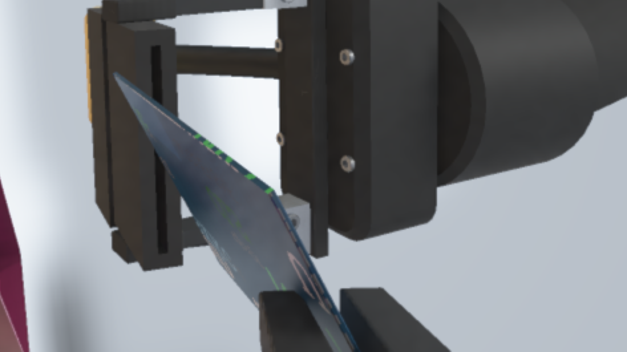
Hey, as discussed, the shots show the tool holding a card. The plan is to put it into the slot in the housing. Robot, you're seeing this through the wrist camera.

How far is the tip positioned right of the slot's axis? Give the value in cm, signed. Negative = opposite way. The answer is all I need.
-0.32
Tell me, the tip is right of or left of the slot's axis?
left
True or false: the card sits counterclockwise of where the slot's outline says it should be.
True.
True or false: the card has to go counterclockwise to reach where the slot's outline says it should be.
False.
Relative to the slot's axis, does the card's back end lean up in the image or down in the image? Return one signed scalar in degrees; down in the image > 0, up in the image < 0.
0
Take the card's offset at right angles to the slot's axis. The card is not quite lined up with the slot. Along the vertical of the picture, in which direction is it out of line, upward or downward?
Upward
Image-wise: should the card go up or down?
Down
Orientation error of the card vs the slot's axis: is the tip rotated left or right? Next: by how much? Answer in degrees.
right, 1°
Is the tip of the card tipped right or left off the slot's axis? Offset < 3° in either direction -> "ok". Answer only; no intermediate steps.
ok
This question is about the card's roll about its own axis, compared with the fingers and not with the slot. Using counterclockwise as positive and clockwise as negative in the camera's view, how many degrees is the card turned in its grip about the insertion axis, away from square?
+27°
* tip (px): (168,170)
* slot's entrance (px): (159,151)
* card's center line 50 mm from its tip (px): (252,255)
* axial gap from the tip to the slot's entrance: 1.92 cm
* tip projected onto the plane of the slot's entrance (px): (147,148)
